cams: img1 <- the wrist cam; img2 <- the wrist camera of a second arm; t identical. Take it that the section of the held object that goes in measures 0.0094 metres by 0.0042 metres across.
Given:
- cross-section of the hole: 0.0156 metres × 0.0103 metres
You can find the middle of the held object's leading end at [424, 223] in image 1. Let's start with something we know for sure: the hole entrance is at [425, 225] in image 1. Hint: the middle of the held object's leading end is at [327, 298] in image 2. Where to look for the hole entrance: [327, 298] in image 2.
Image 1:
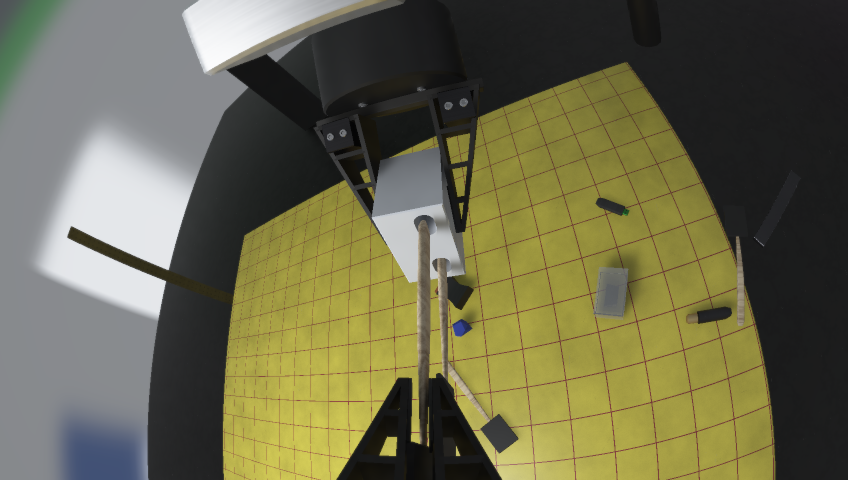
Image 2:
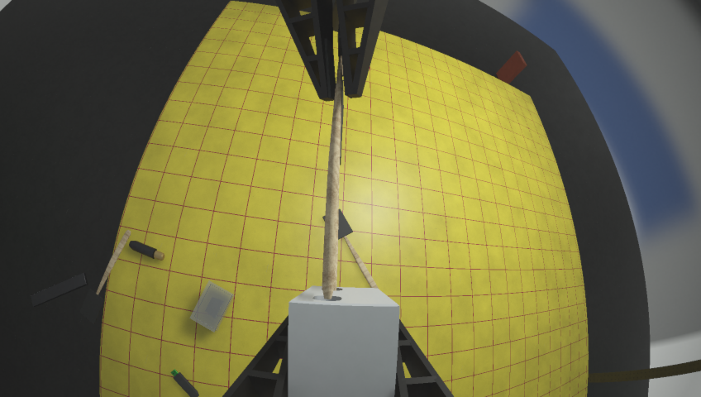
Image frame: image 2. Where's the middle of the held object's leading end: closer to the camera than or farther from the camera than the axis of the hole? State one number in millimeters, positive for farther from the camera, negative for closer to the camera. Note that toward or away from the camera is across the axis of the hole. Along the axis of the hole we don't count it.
-1.6

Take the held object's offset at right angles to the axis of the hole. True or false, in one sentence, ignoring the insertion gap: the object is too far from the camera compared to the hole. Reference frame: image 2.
False, it is not too far from the camera.

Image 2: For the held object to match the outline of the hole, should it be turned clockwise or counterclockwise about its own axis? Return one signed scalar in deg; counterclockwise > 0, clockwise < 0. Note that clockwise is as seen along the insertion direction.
0

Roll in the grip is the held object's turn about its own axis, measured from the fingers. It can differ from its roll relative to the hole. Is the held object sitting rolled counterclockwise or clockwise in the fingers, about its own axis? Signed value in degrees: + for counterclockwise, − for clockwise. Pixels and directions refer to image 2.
16

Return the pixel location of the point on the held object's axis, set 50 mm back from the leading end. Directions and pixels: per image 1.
[423, 313]

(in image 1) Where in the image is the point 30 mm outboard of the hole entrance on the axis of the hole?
[425, 275]

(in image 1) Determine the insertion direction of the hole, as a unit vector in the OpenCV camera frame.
[0.00, -0.77, 0.64]

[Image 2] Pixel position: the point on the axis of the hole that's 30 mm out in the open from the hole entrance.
[330, 217]

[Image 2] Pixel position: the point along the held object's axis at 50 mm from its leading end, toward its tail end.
[334, 165]

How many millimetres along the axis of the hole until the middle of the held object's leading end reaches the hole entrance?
0.2 mm

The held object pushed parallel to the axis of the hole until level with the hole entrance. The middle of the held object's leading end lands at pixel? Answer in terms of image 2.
[327, 298]

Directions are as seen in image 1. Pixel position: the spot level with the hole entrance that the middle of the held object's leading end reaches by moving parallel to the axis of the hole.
[424, 223]

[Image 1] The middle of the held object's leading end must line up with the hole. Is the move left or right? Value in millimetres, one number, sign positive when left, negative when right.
-0.6

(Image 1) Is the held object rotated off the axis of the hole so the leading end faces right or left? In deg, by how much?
0 degrees
